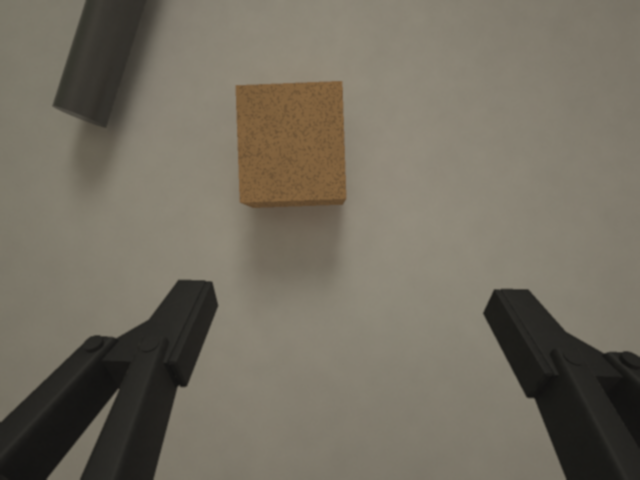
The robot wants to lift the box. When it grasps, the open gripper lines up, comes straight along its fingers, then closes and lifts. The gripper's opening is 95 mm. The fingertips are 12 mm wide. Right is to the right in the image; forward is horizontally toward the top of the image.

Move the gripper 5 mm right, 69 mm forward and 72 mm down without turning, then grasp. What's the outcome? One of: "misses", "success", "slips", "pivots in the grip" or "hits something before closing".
hits something before closing
